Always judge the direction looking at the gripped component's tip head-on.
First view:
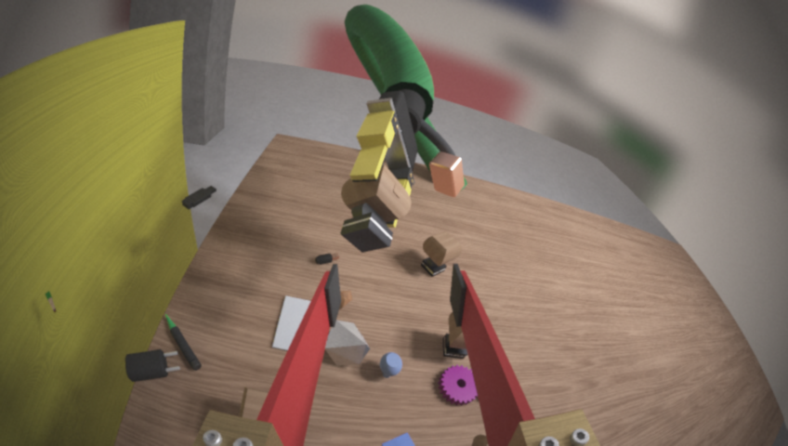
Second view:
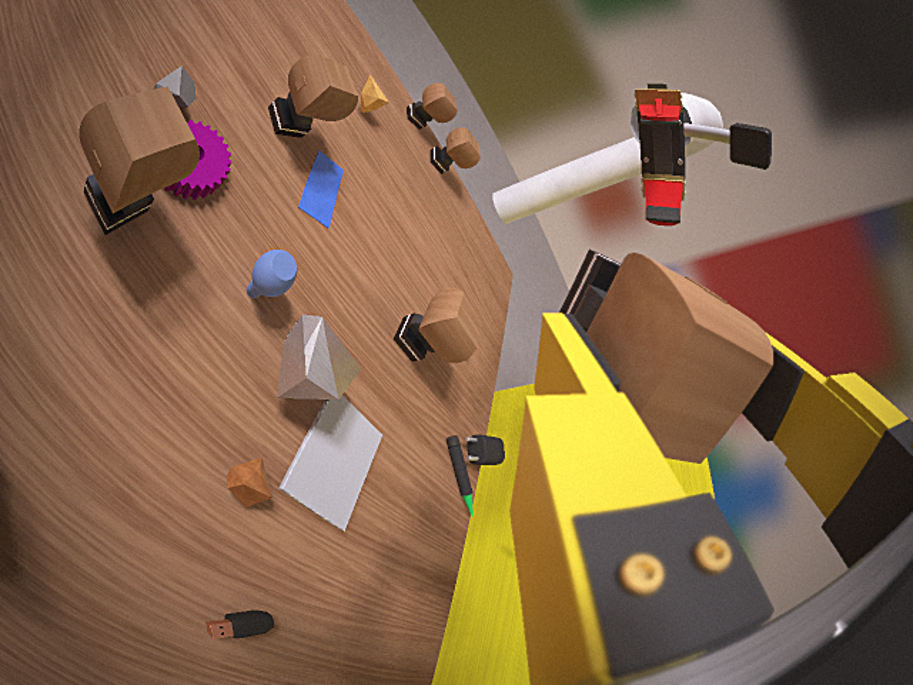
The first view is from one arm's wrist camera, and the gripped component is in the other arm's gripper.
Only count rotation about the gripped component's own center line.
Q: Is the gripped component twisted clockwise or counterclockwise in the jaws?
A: Counterclockwise
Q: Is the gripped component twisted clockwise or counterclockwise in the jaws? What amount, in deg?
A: Counterclockwise, 19°
